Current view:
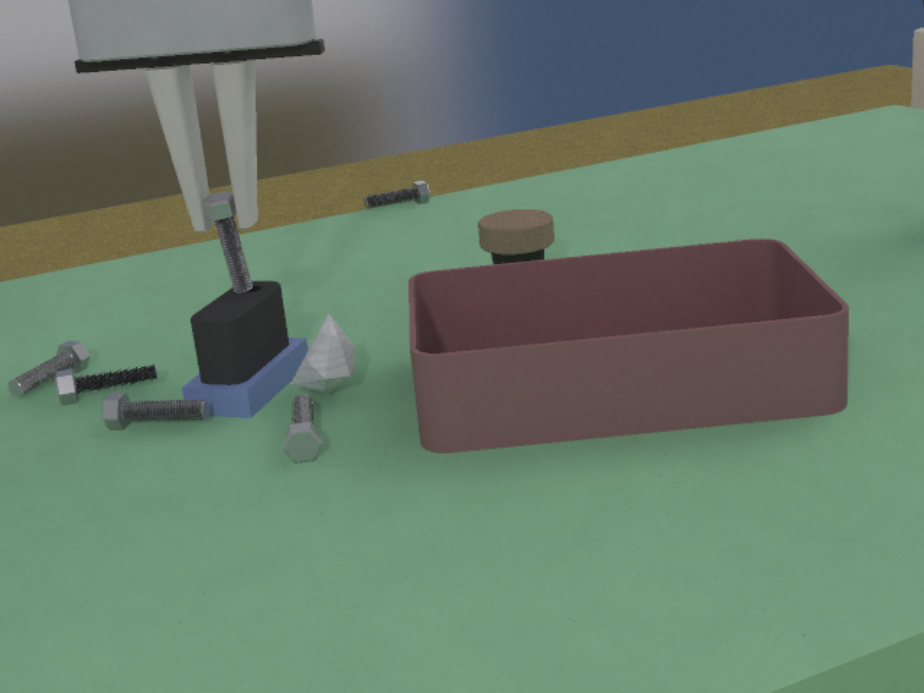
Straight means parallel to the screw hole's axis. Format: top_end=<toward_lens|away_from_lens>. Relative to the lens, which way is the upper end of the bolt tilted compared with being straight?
top_end=toward_lens
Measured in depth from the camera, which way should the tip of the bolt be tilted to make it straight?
Toward the camera
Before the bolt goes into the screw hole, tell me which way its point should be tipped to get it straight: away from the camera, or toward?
Toward
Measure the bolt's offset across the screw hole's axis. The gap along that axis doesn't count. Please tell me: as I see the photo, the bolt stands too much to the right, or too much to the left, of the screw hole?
Too much to the left
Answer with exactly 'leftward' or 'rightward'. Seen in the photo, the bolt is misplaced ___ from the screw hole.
leftward
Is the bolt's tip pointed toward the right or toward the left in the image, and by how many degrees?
Toward the right, 6°
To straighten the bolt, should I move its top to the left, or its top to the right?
Top to the right
